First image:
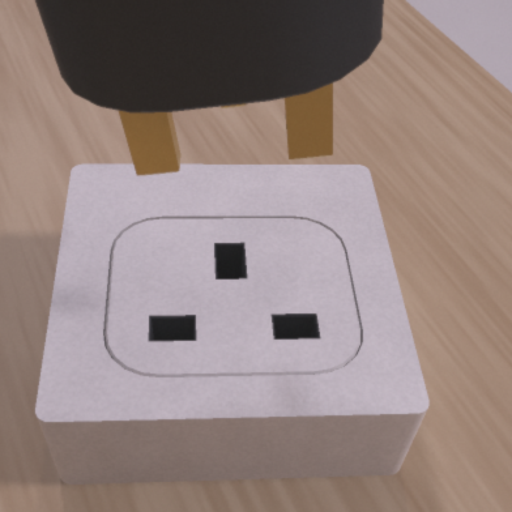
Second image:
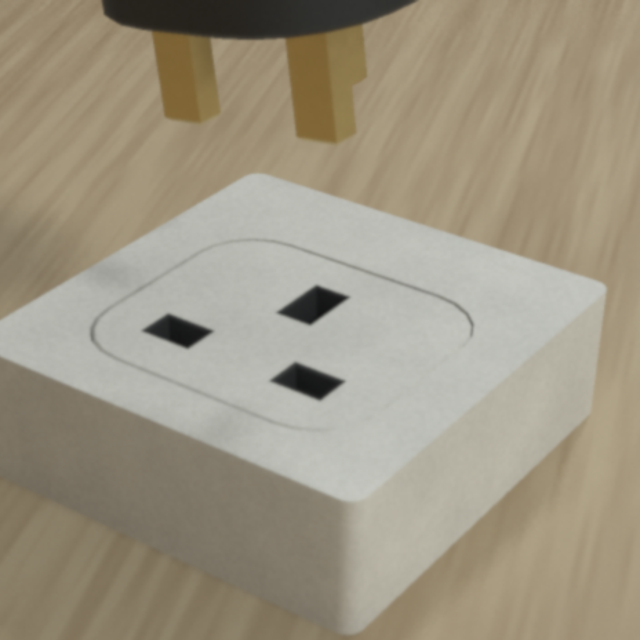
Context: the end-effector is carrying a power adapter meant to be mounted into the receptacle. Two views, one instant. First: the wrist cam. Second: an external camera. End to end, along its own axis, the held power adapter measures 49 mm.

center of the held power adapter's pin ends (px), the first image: [233, 122]
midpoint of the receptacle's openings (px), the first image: [232, 288]
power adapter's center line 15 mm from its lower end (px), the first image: [220, 21]
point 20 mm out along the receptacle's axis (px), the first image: [235, 201]
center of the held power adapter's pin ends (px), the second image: [303, 105]
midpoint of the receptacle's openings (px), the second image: [282, 326]
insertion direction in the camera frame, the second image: [0.00, 0.81, 0.59]
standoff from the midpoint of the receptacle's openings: 31 mm
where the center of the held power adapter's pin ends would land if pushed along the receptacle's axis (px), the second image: [301, 311]
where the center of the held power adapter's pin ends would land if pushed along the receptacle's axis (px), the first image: [229, 269]

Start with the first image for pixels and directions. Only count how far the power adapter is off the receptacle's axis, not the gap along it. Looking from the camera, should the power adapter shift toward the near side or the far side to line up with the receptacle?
Near side

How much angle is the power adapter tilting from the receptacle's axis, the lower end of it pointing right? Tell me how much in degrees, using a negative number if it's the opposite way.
9

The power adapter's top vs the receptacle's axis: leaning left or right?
left

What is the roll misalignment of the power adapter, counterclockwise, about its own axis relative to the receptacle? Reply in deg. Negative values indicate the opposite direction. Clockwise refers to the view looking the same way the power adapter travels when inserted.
-2

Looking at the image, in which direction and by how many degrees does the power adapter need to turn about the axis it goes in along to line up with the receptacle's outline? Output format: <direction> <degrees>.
counterclockwise 2
